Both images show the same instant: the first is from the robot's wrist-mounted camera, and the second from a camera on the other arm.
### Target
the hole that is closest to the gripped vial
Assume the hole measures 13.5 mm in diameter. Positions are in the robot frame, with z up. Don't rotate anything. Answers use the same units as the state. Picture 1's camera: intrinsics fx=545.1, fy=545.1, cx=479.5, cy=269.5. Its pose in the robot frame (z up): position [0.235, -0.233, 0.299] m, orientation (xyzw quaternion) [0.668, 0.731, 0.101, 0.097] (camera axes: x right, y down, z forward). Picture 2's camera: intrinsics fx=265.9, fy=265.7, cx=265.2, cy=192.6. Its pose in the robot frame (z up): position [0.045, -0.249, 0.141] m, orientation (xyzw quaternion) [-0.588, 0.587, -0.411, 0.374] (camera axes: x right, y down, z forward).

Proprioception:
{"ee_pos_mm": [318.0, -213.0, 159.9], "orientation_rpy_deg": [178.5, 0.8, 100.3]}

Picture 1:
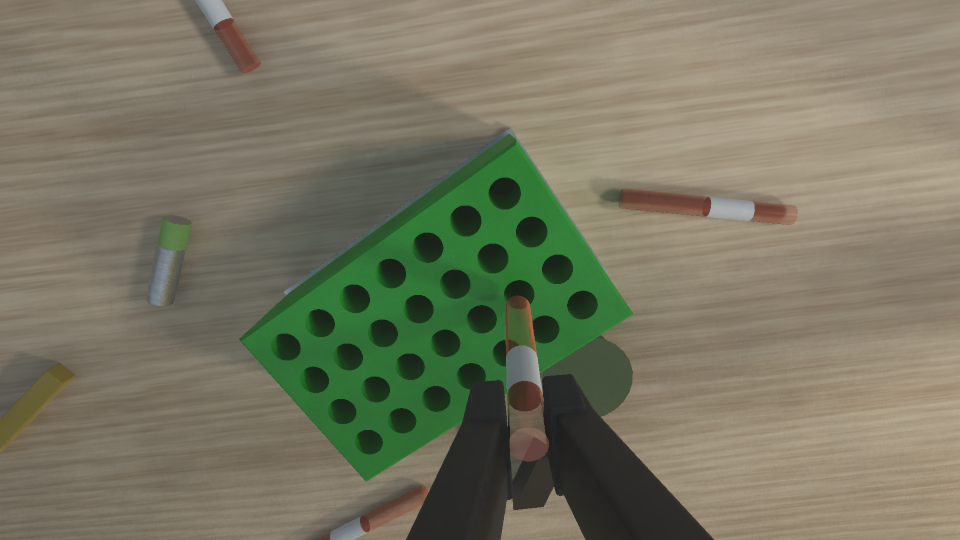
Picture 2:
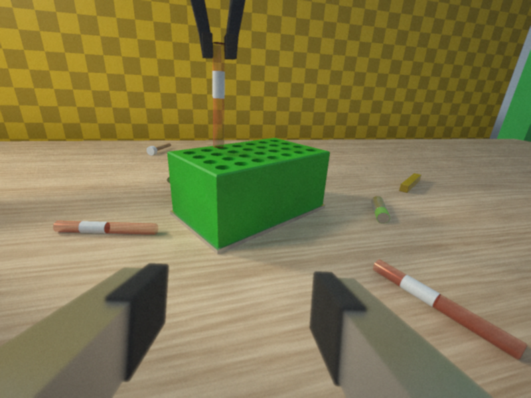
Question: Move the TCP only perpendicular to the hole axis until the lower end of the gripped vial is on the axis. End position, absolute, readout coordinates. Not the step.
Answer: [314.9, -212.2, 159.9]

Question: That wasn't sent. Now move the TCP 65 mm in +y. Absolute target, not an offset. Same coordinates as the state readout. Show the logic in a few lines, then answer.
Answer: Now at [318.0, -213.0, 159.9]
Move by [0.0, 65.0, 0.0]
x: 318.0 + 0.0 = 318.0
y: -213.0 + 65.0 = -148.0
z: 159.9 + 0.0 = 159.9
Final answer: [318.0, -148.0, 159.9]
